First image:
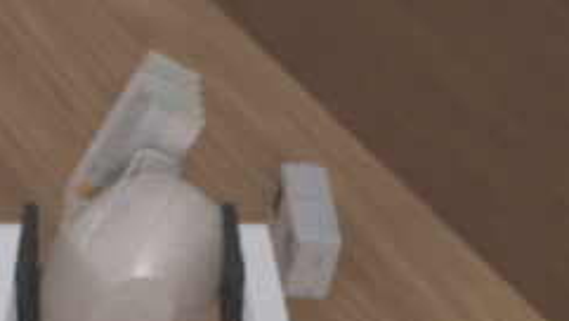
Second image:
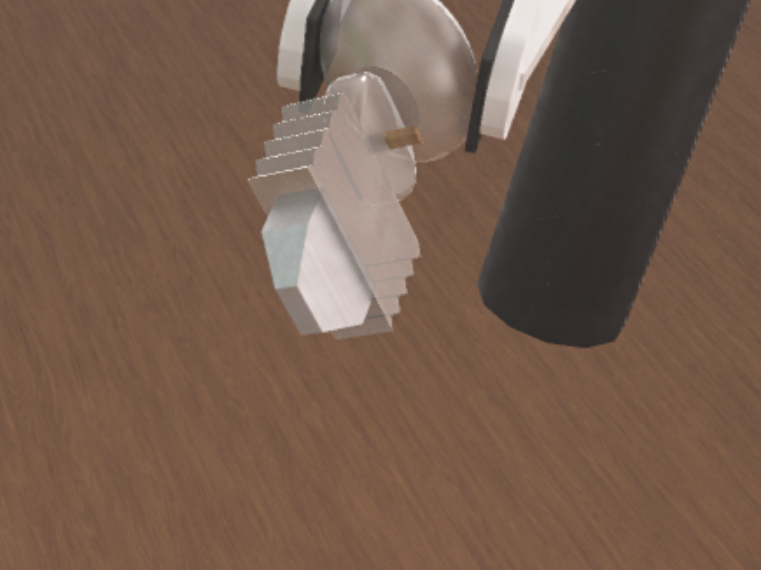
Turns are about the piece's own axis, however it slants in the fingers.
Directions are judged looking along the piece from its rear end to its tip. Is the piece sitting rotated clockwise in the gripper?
yes
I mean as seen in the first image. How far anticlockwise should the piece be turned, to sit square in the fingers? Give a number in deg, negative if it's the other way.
30
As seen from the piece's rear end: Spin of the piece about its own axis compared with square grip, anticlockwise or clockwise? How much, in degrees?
30° clockwise
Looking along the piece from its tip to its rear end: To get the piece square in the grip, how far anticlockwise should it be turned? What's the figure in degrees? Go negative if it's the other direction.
-30
